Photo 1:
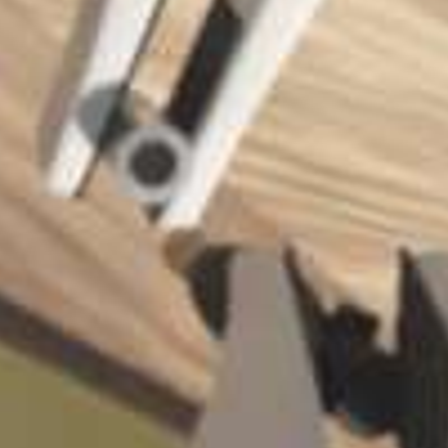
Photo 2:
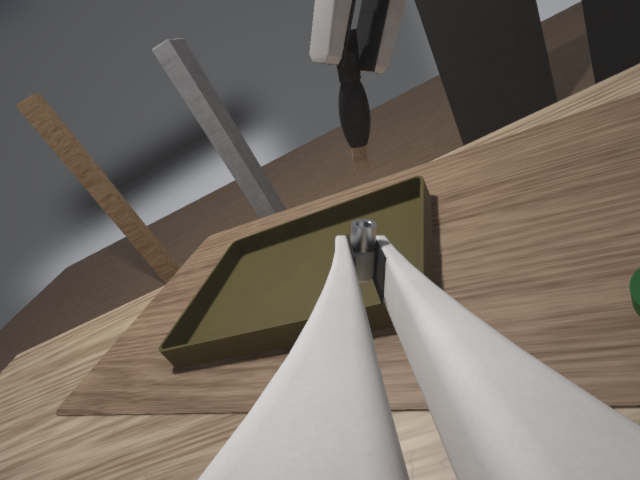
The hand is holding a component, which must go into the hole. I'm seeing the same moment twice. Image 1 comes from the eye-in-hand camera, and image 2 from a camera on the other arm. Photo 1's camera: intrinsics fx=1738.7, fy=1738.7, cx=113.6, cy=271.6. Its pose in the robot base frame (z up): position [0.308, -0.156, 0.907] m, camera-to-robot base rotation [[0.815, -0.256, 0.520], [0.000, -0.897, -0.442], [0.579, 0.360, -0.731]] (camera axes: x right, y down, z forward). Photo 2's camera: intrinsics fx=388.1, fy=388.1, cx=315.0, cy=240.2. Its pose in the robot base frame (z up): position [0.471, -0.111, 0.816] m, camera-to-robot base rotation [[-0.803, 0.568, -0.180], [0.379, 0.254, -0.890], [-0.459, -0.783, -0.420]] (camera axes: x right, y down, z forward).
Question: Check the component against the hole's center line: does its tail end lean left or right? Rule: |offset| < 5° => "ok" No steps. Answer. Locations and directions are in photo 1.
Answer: right

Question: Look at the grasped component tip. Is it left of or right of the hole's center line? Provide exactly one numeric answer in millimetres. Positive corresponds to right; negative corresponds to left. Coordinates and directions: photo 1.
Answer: -0.3

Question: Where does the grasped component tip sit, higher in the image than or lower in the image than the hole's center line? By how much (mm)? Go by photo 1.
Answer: lower, 4.7 mm

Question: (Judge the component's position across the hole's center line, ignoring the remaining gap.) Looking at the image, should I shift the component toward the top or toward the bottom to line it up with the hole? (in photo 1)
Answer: Shift it toward the top of the image.
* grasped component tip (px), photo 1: (183, 248)
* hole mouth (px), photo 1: (153, 164)
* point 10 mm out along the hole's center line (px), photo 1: (169, 185)
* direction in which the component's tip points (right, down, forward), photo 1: [-0.34, -0.30, 0.89]
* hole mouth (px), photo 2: (364, 223)
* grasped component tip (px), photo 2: (361, 168)
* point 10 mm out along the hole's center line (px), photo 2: (365, 198)
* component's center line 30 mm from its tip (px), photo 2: (350, 83)
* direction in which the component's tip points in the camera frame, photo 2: [0.18, 0.87, 0.46]
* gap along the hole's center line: 20.1 mm
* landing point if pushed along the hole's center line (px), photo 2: (359, 219)
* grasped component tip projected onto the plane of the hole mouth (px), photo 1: (151, 201)

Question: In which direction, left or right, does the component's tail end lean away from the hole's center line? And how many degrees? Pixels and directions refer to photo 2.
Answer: left, 9.9°

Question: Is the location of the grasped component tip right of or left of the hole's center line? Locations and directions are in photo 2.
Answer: left
